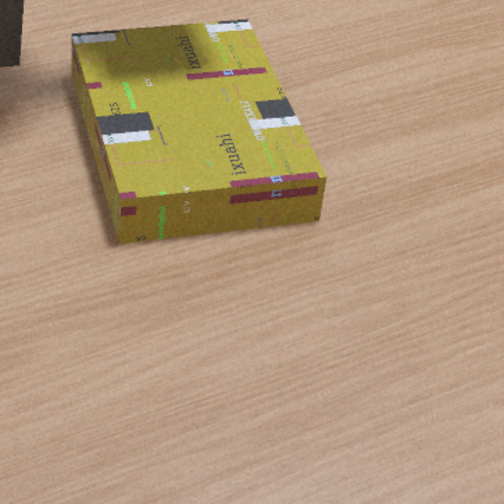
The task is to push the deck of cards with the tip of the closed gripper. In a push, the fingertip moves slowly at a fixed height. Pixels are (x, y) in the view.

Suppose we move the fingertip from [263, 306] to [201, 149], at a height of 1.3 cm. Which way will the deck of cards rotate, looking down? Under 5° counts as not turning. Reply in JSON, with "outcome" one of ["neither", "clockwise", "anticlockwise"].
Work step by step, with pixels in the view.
In the view, it goes mostly up.
The center of mass is at [188, 122]. Projected to the push's height, it's at [189, 112].
The push's line passes through the center of mass.
Pushing up, through the center of mass, slides it with almost no turn.
Answer: {"outcome": "neither"}
